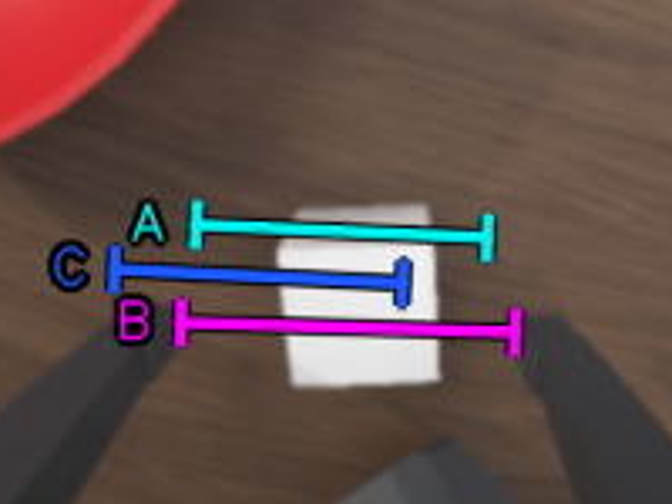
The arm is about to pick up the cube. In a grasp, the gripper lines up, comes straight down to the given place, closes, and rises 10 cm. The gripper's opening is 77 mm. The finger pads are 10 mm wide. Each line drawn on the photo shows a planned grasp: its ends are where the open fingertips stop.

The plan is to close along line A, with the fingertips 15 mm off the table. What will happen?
It's held firmly, and lifts cleanly.
